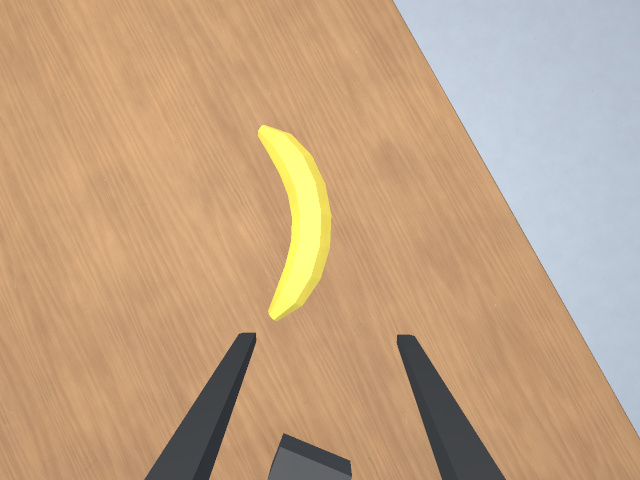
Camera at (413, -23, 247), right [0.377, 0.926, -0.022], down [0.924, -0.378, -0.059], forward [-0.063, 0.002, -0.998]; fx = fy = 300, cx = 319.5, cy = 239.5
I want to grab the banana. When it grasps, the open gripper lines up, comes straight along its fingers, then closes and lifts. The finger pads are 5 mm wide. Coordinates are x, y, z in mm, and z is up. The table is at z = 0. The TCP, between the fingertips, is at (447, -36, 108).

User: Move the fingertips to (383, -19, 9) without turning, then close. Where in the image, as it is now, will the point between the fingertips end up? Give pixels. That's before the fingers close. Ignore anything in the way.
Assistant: (315, 221)

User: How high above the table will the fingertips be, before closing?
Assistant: 9 mm

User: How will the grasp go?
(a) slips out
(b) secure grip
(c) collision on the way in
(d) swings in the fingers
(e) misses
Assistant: b

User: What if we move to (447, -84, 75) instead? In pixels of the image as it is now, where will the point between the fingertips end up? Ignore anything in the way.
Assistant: (247, 353)

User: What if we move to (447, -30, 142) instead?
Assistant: (343, 356)

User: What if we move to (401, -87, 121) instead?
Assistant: (174, 287)

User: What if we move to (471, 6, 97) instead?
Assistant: (425, 346)

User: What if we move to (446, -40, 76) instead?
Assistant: (320, 324)

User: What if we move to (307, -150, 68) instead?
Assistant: (71, 176)

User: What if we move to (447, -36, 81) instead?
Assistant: (326, 324)
